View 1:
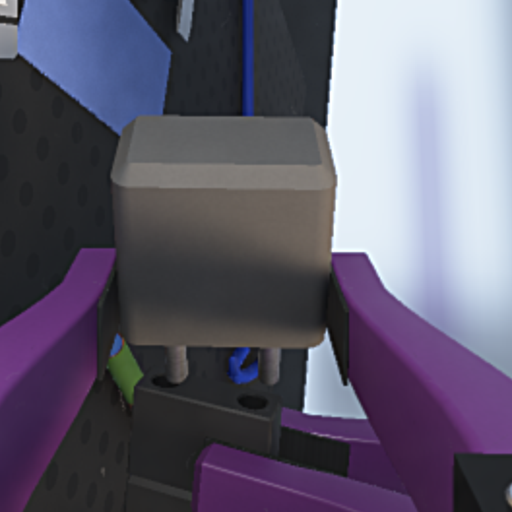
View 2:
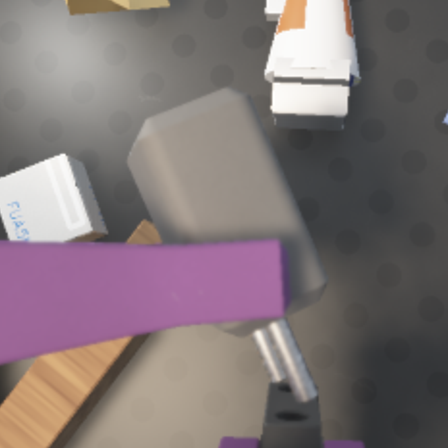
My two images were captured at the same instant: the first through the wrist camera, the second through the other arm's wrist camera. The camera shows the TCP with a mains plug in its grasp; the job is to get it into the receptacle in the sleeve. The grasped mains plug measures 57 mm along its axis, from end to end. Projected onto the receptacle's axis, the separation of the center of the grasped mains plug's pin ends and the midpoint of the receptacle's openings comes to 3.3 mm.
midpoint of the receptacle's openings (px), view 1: x=208, y=390
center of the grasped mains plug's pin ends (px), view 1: x=222, y=377
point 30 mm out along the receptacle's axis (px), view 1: x=219, y=245
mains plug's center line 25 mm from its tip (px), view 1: x=222, y=282
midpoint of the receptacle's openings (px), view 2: x=292, y=401
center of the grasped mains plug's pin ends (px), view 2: x=293, y=388
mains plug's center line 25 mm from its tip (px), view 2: x=243, y=272
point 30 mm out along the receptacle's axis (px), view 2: x=294, y=251
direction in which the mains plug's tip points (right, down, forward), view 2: [0.39, 0.92, 0.06]
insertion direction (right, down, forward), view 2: [-0.01, 1.00, 0.03]
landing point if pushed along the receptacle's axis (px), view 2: x=293, y=405
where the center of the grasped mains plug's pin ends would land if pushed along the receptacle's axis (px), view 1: x=221, y=392
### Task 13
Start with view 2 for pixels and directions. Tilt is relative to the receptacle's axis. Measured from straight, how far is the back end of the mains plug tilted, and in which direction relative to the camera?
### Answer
3°, toward the camera
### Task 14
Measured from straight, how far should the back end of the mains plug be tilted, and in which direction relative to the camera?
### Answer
3°, away from the camera
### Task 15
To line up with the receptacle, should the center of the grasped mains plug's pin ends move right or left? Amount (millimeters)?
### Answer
0 mm
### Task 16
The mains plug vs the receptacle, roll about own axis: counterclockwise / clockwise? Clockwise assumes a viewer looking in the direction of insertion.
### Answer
counterclockwise
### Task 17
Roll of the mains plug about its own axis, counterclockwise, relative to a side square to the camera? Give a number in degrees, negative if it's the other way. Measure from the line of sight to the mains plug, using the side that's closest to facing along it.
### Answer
10
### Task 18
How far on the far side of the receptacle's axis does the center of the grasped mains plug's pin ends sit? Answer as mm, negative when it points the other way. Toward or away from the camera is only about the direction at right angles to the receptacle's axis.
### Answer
-3
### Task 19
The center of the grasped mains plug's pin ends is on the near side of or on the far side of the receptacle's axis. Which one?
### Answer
near side
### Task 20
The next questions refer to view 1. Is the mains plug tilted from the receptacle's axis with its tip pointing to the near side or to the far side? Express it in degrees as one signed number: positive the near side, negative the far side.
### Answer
-24
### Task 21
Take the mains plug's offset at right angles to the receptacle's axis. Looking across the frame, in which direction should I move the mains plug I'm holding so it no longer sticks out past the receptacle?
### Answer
To the left.
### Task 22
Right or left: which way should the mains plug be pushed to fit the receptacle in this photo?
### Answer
It should be pushed to the left.
